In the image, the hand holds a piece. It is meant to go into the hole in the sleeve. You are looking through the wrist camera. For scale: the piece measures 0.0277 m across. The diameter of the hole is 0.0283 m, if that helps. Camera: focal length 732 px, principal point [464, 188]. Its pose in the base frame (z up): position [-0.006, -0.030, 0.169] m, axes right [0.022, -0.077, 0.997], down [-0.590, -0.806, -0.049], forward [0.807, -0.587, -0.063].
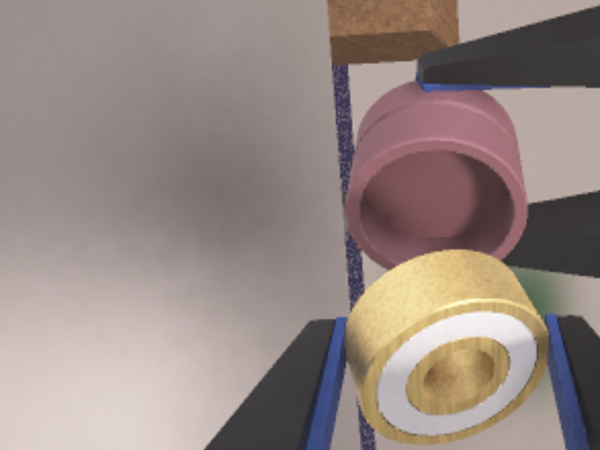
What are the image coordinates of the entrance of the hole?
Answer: [436, 215]
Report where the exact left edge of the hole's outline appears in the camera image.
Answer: [359, 215]
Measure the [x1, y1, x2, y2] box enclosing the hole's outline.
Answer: [359, 152, 513, 272]
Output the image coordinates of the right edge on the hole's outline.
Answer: [513, 216]
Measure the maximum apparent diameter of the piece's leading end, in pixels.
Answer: 187 px
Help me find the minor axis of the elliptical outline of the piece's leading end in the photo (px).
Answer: 128 px
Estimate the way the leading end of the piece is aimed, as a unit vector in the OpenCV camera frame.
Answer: [-0.33, -0.53, 0.78]
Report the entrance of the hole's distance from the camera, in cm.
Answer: 13.5 cm
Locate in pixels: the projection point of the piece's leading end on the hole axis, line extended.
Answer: [436, 338]
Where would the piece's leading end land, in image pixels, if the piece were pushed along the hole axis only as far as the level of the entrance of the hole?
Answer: [436, 202]
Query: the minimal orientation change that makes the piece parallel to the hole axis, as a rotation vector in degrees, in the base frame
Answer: [0, -18, 0]
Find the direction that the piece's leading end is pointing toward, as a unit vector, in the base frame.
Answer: [0.94, -0.01, -0.35]
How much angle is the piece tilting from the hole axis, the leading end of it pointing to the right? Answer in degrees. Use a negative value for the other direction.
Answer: -17
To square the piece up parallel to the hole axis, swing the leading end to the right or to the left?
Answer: right
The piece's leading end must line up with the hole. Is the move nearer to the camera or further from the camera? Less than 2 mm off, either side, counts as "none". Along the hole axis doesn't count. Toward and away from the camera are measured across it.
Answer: further
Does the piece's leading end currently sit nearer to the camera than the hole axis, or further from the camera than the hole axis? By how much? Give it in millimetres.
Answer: nearer, 3.1 mm
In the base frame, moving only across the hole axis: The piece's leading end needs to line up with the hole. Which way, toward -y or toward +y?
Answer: -y
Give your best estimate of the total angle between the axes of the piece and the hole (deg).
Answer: 18°
